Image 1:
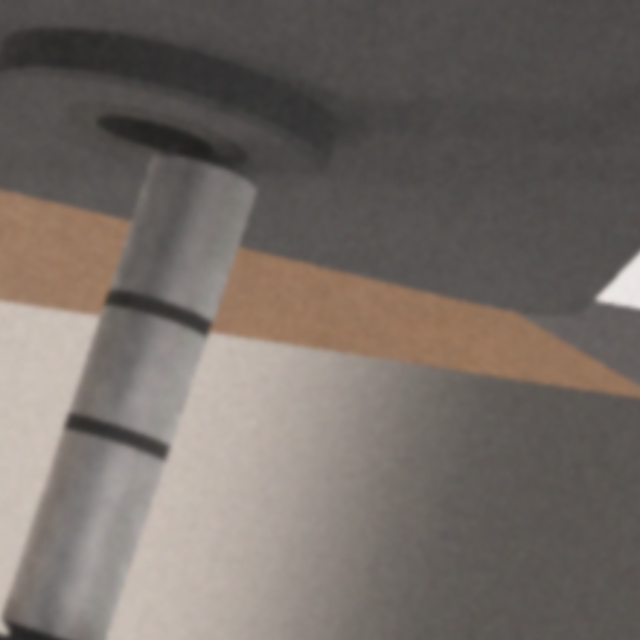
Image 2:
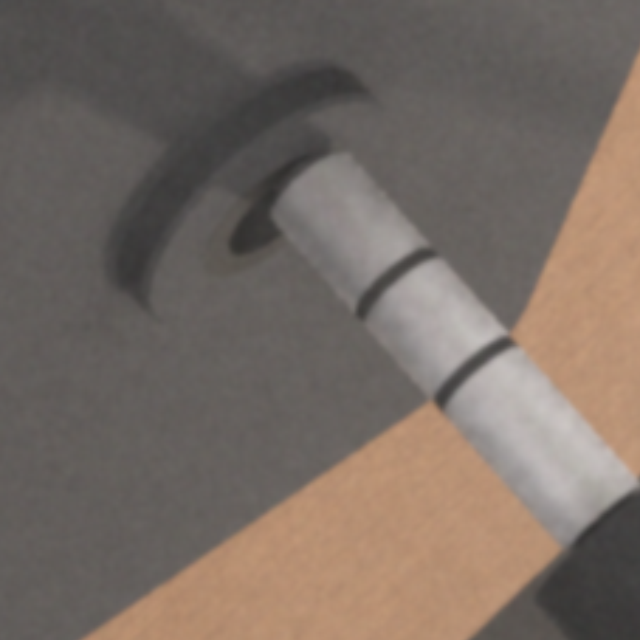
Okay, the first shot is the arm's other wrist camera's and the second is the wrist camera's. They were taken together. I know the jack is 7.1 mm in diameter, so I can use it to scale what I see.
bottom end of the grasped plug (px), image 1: (209, 159)
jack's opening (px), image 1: (155, 134)
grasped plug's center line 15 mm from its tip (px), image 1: (127, 405)
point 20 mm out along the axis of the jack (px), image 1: (63, 471)
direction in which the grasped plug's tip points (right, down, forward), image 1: [0.31, -0.95, -0.06]
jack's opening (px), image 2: (271, 215)
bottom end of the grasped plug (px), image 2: (301, 176)
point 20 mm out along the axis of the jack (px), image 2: (480, 438)
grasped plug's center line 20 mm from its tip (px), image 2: (508, 411)
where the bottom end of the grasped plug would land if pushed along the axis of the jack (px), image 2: (299, 173)
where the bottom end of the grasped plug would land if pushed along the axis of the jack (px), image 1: (210, 154)

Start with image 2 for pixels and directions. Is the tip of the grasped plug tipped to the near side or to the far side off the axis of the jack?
near side

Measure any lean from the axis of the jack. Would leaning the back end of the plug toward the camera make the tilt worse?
No

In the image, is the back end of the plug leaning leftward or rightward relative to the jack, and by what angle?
Leftward, 2°

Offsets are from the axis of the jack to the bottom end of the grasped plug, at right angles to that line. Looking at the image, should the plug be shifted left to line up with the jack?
Yes

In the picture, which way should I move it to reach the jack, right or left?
left

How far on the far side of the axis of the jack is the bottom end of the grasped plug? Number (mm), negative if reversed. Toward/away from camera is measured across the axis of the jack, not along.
-2.0
